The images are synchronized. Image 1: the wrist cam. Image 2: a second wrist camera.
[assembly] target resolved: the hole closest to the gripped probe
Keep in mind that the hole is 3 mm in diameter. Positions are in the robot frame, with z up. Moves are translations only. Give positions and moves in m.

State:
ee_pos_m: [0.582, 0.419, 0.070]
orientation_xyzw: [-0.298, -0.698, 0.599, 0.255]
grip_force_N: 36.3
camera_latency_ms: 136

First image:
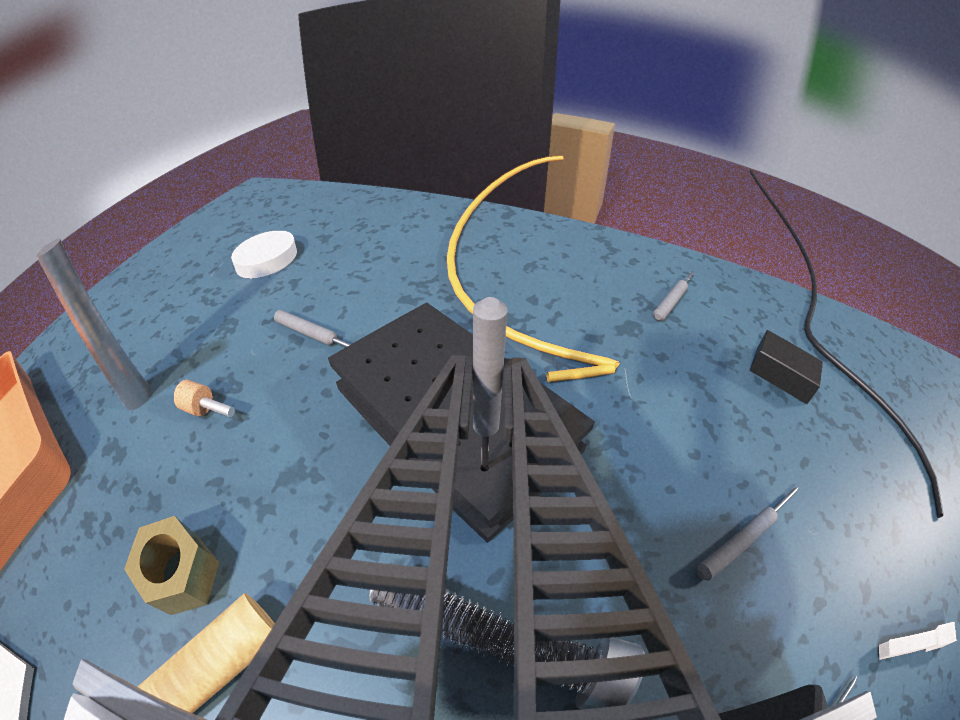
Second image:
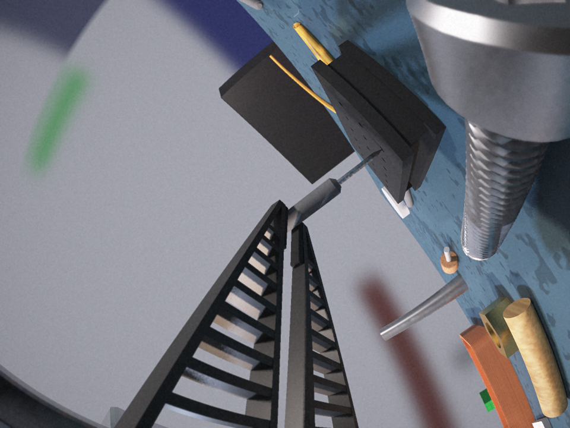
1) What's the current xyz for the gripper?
[0.582, 0.419, 0.070]
